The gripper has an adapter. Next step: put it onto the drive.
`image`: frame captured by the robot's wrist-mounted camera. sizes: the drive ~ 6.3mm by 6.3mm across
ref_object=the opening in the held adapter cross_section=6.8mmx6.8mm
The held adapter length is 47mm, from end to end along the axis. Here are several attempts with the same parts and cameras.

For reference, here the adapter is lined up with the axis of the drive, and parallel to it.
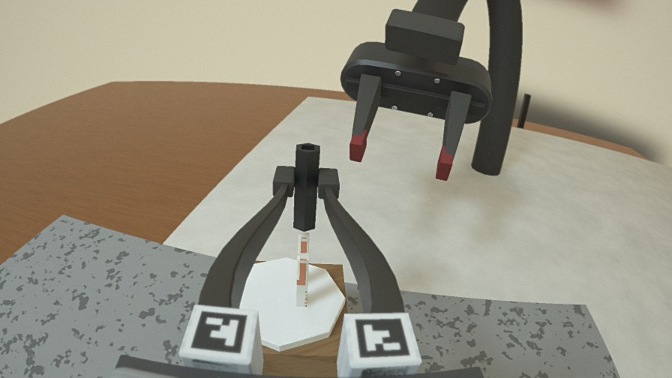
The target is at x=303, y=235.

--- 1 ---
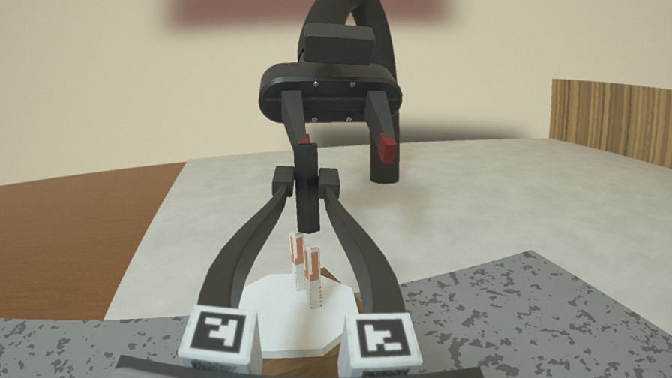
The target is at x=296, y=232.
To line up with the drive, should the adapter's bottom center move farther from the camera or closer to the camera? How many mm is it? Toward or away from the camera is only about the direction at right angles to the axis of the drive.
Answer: 3 mm closer
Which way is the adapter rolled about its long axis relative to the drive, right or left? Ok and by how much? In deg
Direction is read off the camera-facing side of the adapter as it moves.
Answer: 22° left
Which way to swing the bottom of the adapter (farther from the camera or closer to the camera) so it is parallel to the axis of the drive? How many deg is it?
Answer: 0°
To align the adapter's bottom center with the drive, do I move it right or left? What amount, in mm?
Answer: 7 mm left
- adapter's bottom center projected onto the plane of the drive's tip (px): x=308, y=229
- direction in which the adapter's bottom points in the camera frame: [0.02, 0.96, 0.28]
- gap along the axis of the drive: 0 mm

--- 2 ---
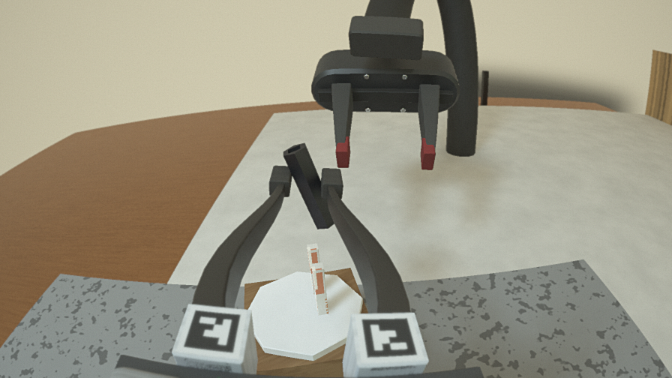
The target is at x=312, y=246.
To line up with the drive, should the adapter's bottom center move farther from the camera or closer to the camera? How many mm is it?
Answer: 4 mm farther
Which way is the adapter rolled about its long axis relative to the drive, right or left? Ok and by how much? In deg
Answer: 3° left
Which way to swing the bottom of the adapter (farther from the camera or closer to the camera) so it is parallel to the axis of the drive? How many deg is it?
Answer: 0°
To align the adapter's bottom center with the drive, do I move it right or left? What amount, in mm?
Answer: 10 mm left
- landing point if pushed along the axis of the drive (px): x=329, y=249
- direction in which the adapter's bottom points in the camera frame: [0.34, 0.83, 0.43]
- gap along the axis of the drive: 19 mm

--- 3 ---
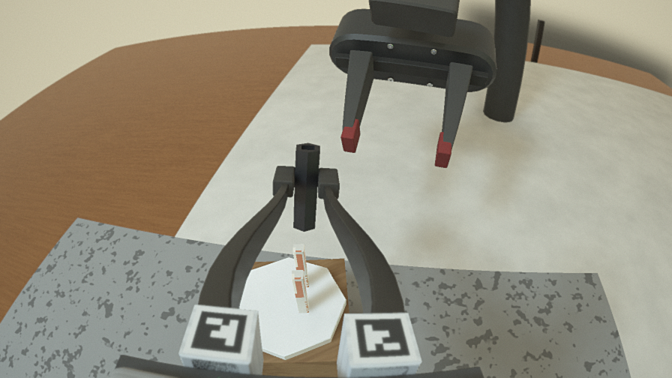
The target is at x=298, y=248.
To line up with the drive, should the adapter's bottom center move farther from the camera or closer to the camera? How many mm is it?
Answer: 5 mm closer
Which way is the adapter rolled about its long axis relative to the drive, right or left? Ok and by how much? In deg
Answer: 0°
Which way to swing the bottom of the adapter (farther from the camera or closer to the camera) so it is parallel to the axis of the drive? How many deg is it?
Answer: 10° farther
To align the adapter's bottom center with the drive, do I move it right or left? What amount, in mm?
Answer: 5 mm left
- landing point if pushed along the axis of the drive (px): x=306, y=240
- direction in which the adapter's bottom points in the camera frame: [-0.08, 0.89, 0.45]
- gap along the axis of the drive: 13 mm

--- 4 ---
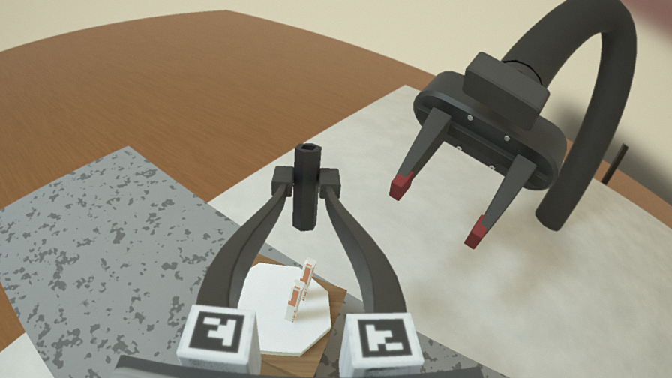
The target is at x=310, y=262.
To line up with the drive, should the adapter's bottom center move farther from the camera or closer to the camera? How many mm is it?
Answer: 3 mm closer
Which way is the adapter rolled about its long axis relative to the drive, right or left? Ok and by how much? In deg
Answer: 4° right
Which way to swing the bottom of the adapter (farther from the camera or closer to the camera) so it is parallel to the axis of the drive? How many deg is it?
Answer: 8° farther
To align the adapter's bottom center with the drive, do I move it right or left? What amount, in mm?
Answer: 9 mm right
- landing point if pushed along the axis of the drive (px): x=297, y=255
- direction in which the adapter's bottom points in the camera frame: [-0.08, 0.89, 0.45]
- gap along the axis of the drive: 26 mm

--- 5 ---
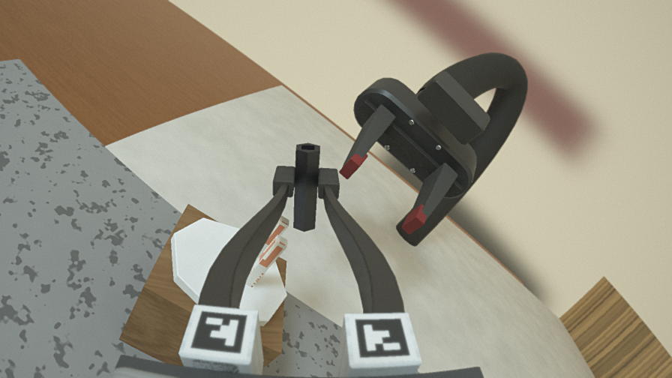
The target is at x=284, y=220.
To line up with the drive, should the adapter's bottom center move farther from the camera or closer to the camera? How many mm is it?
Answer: 3 mm closer
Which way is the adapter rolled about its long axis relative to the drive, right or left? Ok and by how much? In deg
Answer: 1° left
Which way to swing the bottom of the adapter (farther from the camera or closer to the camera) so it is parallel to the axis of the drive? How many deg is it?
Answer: 12° closer
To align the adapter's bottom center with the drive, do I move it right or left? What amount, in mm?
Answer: 10 mm left
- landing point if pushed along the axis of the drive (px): x=300, y=229
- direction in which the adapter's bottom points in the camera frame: [-0.08, 0.89, 0.45]
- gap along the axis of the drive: 4 mm

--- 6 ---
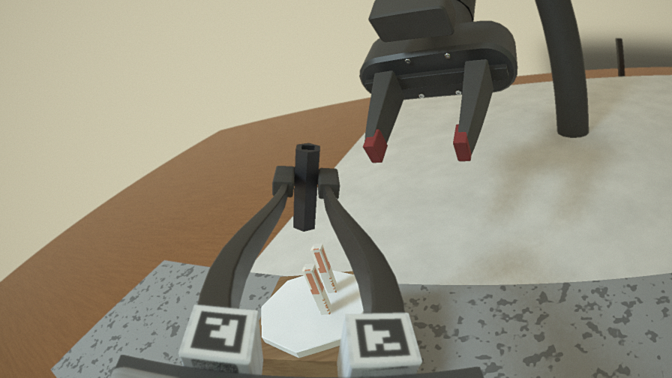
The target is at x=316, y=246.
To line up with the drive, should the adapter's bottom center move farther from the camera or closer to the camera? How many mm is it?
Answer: 4 mm farther
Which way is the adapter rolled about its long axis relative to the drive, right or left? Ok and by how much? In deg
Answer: 13° right
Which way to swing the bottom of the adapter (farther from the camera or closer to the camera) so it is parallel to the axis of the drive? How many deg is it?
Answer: 8° closer
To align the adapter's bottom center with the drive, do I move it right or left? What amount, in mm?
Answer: 2 mm right
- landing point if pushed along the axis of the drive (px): x=314, y=251
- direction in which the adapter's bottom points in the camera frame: [-0.08, 0.89, 0.45]
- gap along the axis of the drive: 19 mm

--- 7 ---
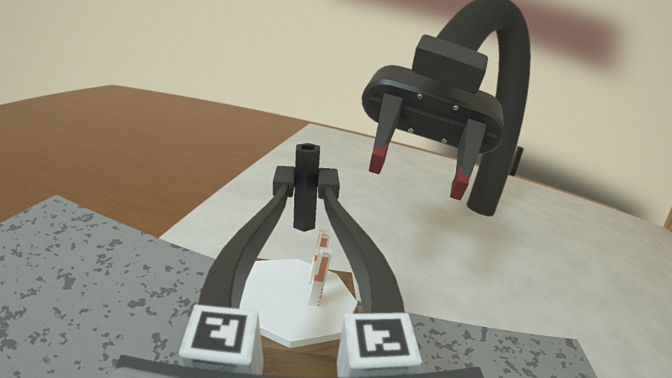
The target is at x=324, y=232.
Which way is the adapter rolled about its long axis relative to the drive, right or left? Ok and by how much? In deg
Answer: 1° right
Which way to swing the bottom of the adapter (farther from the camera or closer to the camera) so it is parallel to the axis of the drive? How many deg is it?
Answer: 6° closer
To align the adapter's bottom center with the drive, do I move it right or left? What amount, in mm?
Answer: 12 mm right
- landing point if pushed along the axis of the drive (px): x=303, y=228
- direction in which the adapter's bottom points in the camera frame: [-0.08, 0.89, 0.45]
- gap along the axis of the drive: 2 mm
